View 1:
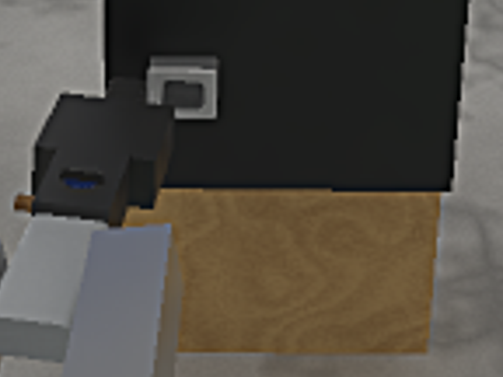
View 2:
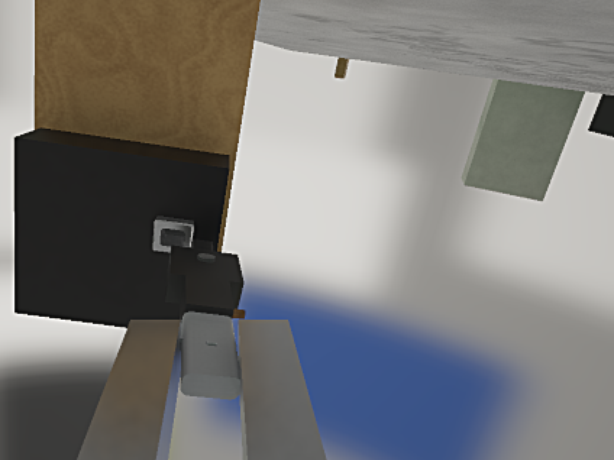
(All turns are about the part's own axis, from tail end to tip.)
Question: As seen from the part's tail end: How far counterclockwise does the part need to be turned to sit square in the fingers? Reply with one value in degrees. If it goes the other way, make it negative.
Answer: 11.0
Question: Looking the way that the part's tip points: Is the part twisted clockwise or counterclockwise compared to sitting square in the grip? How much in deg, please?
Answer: Clockwise, 11.0 deg
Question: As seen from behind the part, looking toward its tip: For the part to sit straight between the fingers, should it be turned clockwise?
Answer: No
